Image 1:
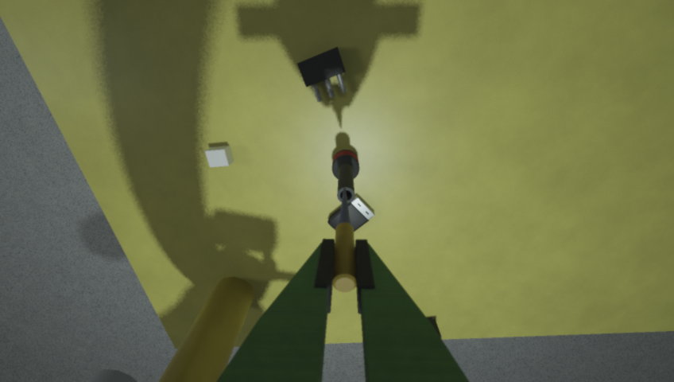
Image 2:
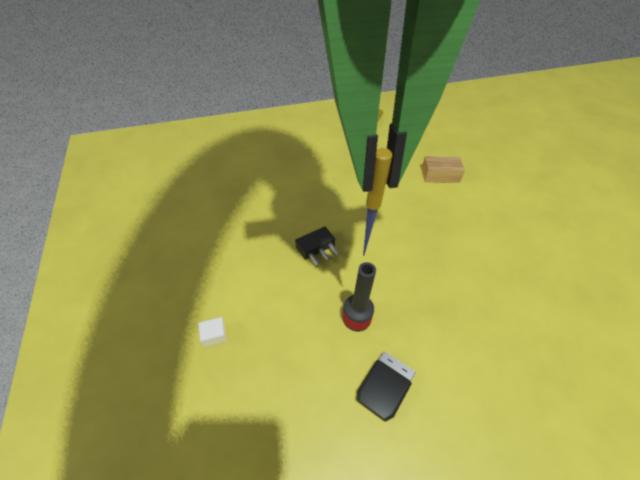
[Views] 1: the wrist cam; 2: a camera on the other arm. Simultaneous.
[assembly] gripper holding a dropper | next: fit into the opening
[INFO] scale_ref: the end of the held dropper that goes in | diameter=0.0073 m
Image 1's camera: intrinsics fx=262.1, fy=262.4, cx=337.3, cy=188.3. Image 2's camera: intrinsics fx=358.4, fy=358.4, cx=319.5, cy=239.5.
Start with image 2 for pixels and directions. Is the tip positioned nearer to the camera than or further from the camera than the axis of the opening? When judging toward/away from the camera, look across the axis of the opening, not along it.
Further
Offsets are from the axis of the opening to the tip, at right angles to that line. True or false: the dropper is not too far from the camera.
False
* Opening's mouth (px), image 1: (346,195)
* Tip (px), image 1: (344,188)
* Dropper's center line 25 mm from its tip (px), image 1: (344,204)
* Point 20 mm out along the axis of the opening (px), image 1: (346,208)
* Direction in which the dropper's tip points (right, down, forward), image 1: [0.02, -0.42, 0.91]
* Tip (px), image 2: (363,255)
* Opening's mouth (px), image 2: (367,269)
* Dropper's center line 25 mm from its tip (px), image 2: (367,233)
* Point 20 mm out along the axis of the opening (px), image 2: (370,253)
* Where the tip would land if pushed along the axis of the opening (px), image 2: (362,260)
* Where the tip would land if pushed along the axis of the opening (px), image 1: (344,185)
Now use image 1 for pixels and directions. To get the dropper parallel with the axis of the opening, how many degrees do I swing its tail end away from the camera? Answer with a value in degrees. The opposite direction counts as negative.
0.0
